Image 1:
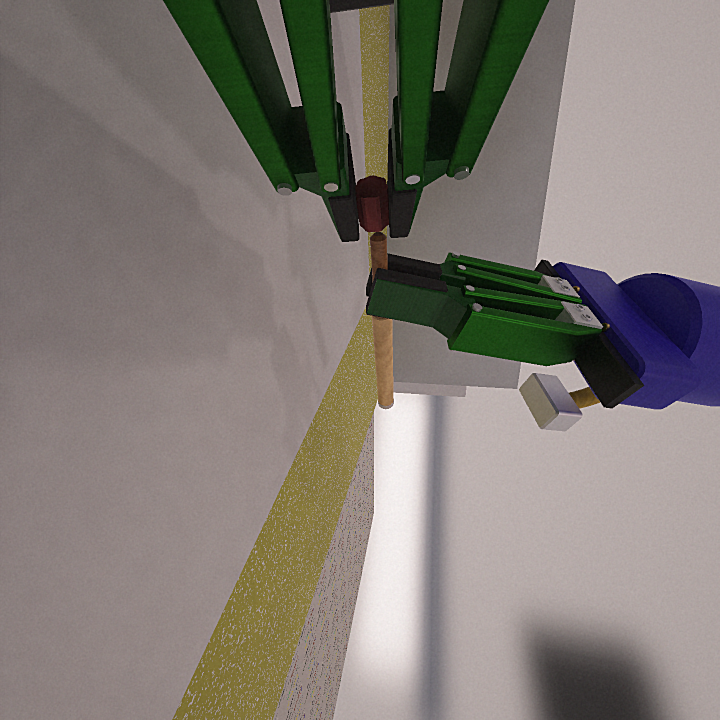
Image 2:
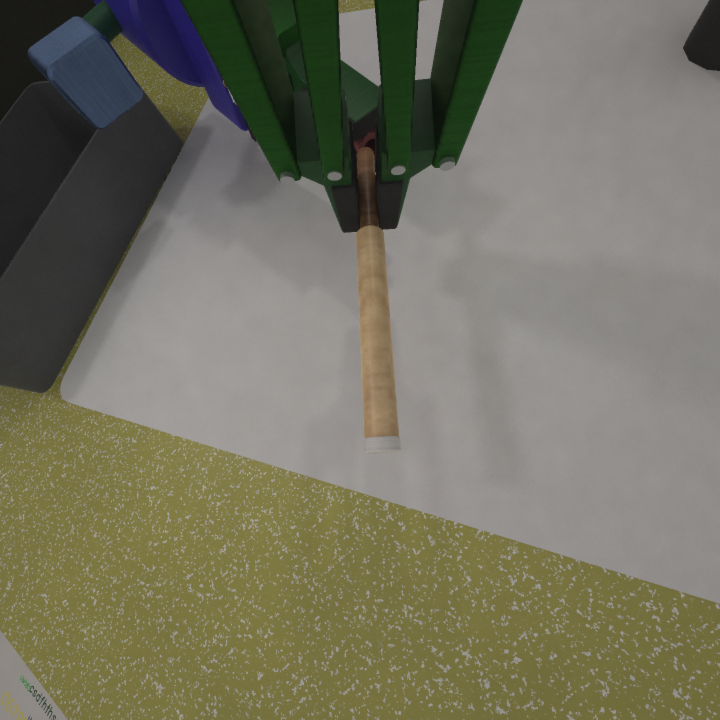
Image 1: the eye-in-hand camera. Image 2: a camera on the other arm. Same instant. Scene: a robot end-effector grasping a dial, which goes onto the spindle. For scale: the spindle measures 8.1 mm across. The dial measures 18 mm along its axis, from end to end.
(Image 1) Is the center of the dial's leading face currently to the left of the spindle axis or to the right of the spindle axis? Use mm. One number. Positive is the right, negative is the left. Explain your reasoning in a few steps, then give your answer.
Leading end at (374,222), spindle at (378,233)
Gap along the axis ≈ 4.2 mm
Pushed straight on, it lands at (375,230)
Its miss has a component of 2.7 px to the left
Scale that way ≈ 2.1 px/mm
Offset = 2.7 / 2.1 = 1.3 mm
Final answer: -1.3
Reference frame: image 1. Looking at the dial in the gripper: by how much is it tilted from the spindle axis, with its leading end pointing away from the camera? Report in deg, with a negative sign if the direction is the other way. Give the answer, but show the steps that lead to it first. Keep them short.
Leading end at (374,222)
10 mm back along its center line: (372,203)
If it were straight, that would be at (373,199)
The difference has a component of 2.6 px nearer to the camera
At about 0.87 px/mm, that's 2.6 / 0.87 = 3.0 mm
Its rear end leans asin(3.0 / 10) = 17° that way, so its leading end points further from the camera
Final answer: 17
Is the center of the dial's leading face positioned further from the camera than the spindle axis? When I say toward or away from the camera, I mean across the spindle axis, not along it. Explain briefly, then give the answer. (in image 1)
Image 1: leading end at (374,222), spindle at (378,233)
Image 2: leading end at (372,147), spindle at (365,152)
Let g be the gap along the axis, d the offset away from image 1's camera, and s the offset to the right in image 1
s ≈ -1.3 mm
In image 1 it looks 5.3 mm out along the axis: 0.9 g + 0.43 d = 5.3
In image 2 it looks 3.6 mm across the axis (right is positive): 1.0 d - 0.01 s = 3.6
Solving: g = 4.2 mm, d = 3.6 mm
Final answer: Yes
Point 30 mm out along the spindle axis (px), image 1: (374,161)
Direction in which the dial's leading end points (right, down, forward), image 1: [0.13, 0.43, 0.89]
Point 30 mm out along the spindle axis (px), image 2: (362,107)
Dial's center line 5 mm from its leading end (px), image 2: (368,140)
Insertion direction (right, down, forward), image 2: [0.04, 0.95, -0.32]
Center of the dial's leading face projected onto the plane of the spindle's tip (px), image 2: (372,153)
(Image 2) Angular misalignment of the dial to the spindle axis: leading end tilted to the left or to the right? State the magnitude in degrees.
17° right
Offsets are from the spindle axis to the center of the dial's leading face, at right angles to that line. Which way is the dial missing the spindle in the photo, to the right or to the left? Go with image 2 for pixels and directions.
It's missing it to the right.
